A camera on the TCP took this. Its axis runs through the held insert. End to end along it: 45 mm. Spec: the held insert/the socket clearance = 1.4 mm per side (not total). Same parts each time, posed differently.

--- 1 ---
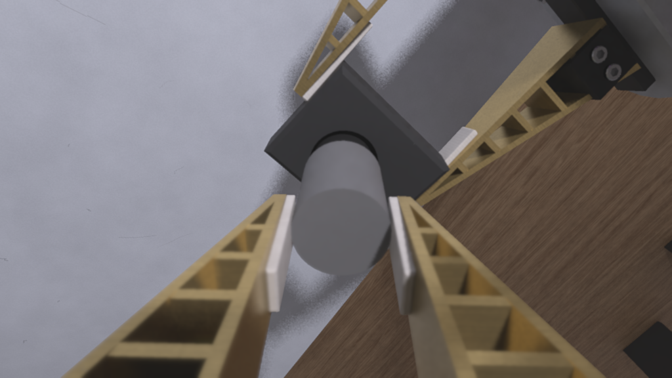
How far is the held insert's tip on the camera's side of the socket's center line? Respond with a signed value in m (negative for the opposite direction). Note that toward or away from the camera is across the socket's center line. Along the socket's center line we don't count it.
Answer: 0.0006

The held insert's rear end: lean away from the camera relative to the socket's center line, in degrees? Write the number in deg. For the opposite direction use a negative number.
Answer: 1

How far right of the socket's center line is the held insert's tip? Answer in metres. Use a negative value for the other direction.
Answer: -0.0004
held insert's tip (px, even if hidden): (342, 162)
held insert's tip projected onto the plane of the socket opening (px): (342, 162)
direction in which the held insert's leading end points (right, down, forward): [0.02, -0.42, 0.91]

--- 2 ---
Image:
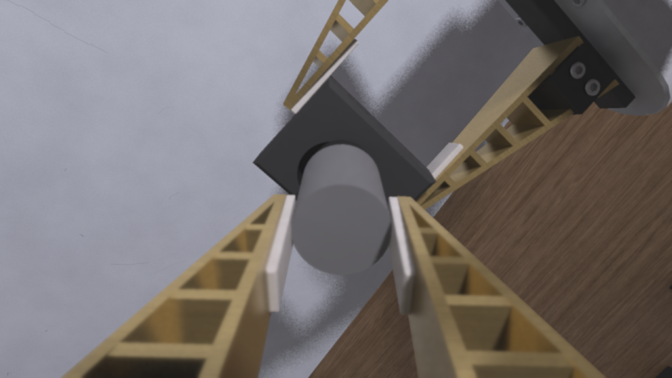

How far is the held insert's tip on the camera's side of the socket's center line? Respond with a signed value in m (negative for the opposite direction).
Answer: 0.0028

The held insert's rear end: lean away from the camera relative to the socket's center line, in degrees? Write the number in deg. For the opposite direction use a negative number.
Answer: 3

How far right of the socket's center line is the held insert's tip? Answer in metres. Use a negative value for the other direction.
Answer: 0.0032
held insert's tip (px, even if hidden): (341, 168)
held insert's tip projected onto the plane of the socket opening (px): (341, 167)
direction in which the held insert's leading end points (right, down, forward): [0.01, -0.37, 0.93]

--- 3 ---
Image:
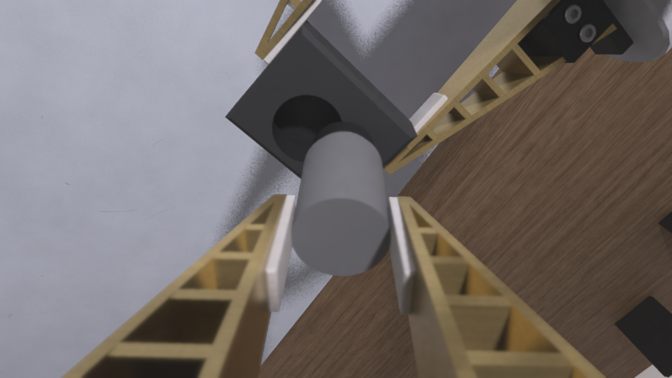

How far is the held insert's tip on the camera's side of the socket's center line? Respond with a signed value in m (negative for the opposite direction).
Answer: -0.0045

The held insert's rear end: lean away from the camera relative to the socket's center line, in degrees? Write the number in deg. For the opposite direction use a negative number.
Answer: 6

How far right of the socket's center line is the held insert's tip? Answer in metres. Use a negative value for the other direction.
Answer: 0.0120
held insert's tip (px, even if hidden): (343, 148)
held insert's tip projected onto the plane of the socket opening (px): (343, 147)
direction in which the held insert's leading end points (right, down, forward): [0.03, -0.54, 0.84]

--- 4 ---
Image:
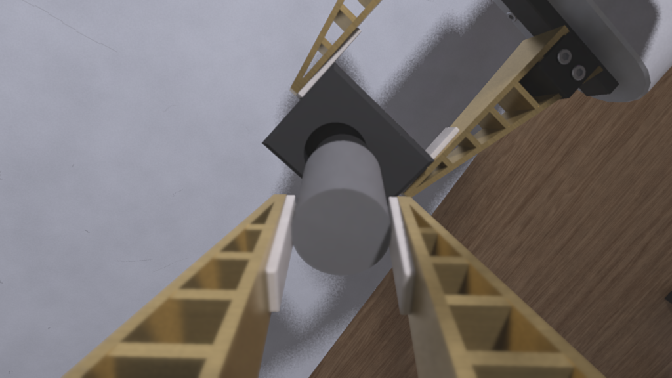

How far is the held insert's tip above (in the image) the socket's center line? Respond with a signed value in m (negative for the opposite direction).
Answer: -0.0001

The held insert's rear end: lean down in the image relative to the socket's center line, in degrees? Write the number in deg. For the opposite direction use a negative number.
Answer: 8

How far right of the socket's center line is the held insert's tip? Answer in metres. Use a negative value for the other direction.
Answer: 0.0024
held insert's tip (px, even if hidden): (342, 162)
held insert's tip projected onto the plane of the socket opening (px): (342, 154)
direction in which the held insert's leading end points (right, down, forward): [0.02, -0.42, 0.91]

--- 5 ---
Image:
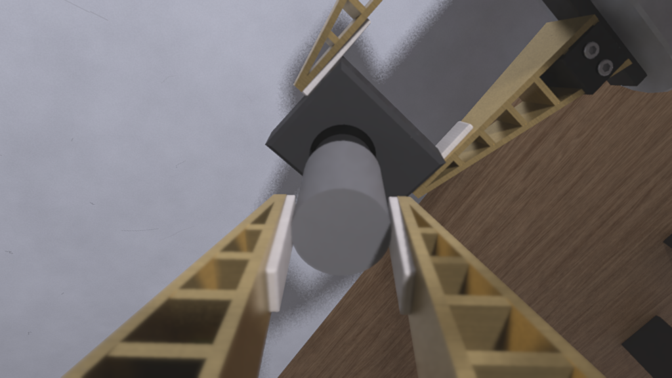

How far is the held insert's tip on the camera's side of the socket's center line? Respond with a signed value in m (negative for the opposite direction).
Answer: 0.0000

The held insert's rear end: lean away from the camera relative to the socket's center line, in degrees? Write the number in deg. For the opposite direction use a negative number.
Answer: 0

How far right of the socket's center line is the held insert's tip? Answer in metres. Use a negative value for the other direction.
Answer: 0.0000
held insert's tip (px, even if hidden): (342, 162)
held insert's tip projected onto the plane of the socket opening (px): (342, 156)
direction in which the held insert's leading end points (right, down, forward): [0.02, -0.42, 0.91]

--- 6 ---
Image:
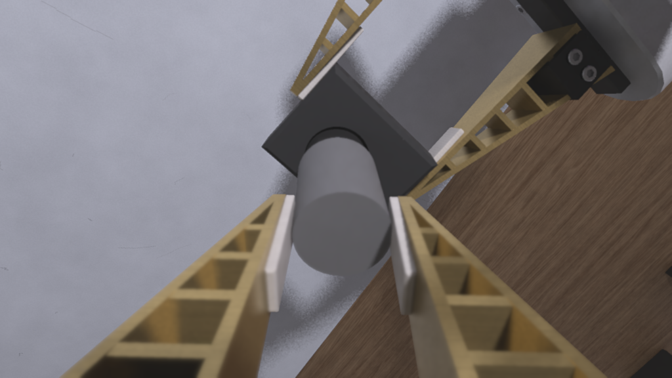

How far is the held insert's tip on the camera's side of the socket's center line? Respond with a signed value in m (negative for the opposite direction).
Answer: 0.0030

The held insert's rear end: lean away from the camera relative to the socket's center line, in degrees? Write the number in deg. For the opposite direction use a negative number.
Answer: 7

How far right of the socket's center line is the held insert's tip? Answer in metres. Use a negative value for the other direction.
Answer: -0.0005
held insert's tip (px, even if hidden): (335, 157)
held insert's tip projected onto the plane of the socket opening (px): (336, 150)
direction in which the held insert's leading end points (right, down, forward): [-0.04, -0.47, 0.88]

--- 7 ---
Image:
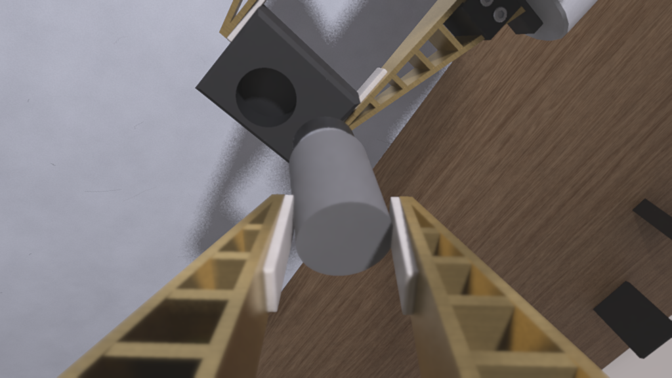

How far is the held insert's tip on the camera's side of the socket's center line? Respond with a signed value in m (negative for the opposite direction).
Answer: -0.0006

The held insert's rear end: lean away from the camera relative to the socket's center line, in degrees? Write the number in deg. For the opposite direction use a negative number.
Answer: 7

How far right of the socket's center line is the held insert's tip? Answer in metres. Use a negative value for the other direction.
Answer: 0.0222
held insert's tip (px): (323, 143)
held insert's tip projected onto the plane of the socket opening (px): (324, 114)
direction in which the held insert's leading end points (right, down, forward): [-0.14, -0.59, 0.80]

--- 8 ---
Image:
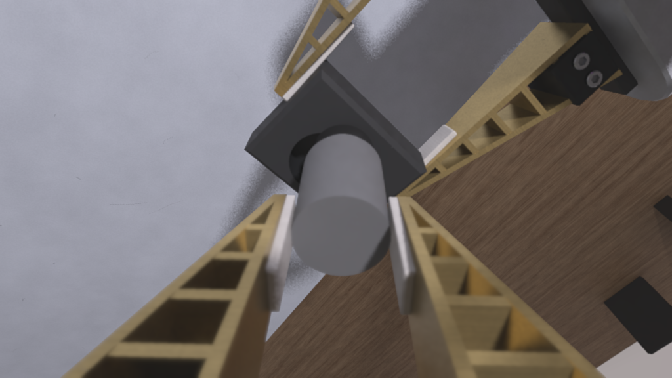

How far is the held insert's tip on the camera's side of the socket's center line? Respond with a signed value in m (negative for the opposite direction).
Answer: 0.0059

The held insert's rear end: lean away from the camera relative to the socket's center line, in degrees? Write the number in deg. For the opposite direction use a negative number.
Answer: 0

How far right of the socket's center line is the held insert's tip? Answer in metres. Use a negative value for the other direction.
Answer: 0.0064
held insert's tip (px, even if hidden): (343, 152)
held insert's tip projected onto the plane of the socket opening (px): (343, 149)
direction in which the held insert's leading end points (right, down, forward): [0.02, -0.51, 0.86]
